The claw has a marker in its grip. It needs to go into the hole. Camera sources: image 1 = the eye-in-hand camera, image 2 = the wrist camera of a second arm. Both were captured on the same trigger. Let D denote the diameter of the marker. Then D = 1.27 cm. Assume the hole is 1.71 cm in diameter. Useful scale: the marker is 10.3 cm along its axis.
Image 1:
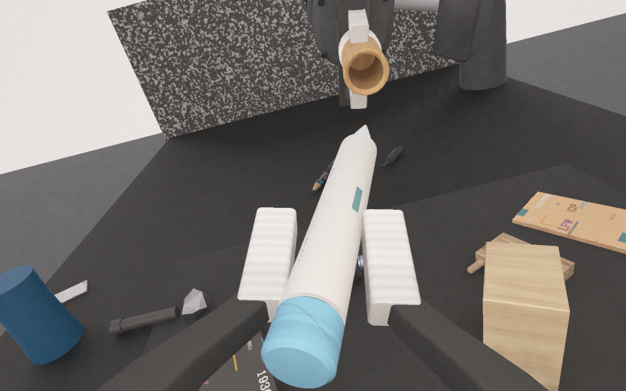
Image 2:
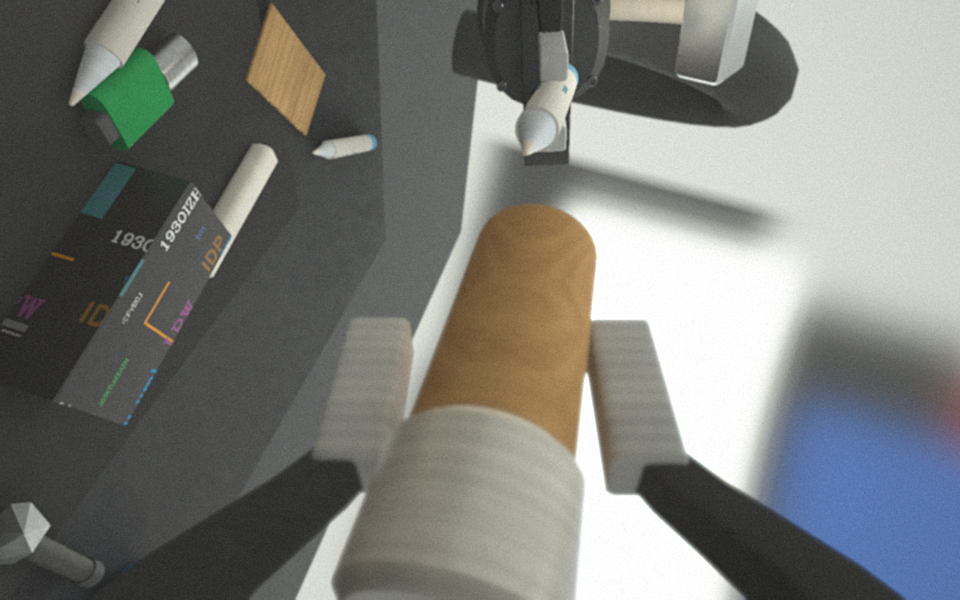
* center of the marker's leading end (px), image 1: (365, 126)
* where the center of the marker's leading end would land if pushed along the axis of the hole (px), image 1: (358, 92)
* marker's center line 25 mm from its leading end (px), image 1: (357, 154)
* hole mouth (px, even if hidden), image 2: (536, 255)
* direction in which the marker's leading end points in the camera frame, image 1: [0.23, -0.53, 0.82]
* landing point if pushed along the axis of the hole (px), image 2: (487, 265)
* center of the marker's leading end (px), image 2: (525, 153)
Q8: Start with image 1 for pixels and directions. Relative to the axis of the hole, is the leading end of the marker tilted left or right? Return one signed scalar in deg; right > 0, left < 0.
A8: 10
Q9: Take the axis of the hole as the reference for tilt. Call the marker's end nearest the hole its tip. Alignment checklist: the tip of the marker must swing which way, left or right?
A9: left
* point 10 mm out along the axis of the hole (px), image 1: (367, 78)
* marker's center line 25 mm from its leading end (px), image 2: (537, 127)
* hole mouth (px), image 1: (366, 72)
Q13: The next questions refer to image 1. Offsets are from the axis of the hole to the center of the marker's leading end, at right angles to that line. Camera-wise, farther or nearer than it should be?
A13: Farther
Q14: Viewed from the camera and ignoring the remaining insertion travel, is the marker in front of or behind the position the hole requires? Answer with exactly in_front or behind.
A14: behind
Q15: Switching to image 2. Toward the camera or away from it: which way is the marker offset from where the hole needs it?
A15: Away
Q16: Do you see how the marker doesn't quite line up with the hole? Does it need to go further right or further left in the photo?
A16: It needs to go further right.
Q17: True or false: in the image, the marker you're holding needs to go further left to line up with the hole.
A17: False
